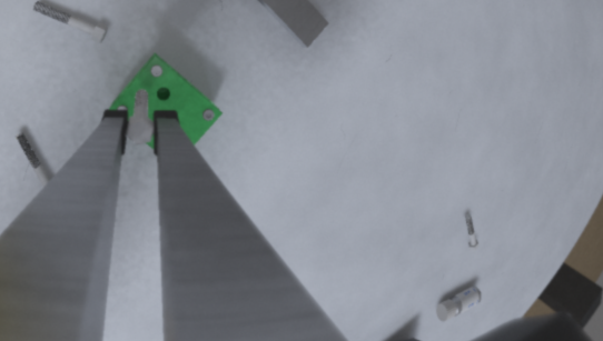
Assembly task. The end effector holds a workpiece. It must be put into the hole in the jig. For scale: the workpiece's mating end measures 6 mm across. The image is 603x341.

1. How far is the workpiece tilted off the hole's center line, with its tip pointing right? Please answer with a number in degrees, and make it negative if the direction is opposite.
0

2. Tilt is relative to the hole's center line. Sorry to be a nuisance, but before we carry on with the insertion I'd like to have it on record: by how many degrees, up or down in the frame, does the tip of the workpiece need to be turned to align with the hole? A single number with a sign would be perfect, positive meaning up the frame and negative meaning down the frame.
-9°

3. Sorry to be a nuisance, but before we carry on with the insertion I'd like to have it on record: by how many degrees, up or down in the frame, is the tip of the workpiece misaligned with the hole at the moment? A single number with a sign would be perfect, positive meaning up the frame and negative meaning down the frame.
+9°

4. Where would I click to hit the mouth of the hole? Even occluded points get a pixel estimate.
(163, 93)

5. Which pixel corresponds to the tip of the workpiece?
(141, 95)

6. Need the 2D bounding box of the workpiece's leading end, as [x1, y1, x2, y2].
[135, 89, 148, 100]

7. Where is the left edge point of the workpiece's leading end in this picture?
(135, 95)

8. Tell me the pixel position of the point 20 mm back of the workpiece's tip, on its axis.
(141, 109)

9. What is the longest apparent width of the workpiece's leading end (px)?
12 px

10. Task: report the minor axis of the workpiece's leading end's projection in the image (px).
12 px

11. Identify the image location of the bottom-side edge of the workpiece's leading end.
(141, 100)

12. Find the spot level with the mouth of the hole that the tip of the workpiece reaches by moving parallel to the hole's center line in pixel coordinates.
(142, 92)

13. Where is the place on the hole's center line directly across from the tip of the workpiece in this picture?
(164, 96)

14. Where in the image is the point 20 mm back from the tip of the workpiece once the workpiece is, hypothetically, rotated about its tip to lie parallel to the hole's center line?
(140, 102)

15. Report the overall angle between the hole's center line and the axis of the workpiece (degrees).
9 degrees
